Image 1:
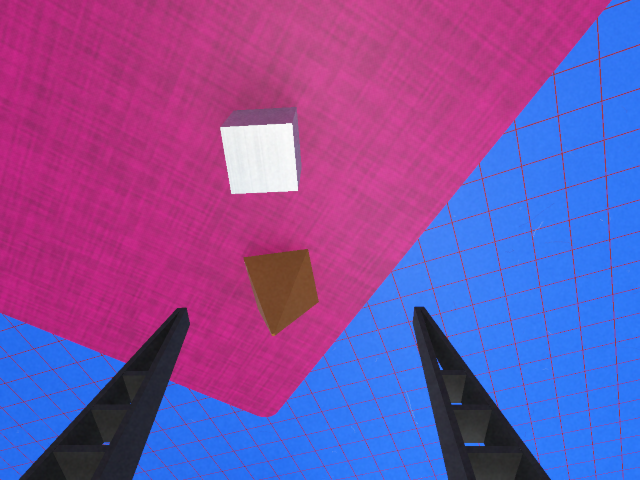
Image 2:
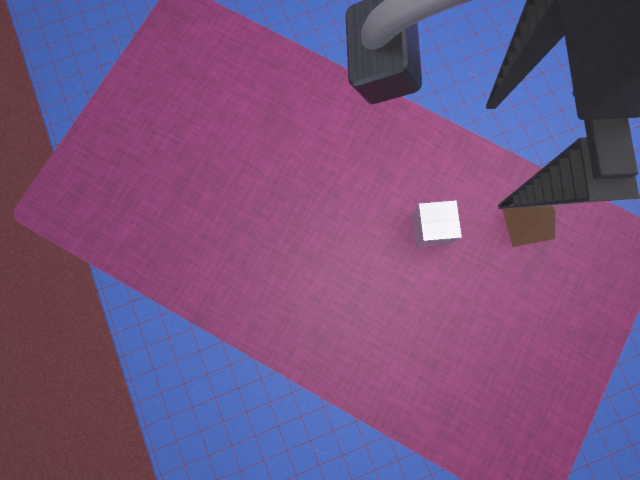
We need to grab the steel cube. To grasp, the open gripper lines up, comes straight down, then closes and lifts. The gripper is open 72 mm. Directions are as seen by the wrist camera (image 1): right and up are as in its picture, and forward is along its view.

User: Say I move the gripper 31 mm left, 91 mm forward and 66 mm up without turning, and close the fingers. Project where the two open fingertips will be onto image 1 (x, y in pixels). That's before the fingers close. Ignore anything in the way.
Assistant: (180, 161) and (316, 160)

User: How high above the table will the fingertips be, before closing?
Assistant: 20 mm

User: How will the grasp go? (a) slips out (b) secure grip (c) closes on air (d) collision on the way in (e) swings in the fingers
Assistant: b
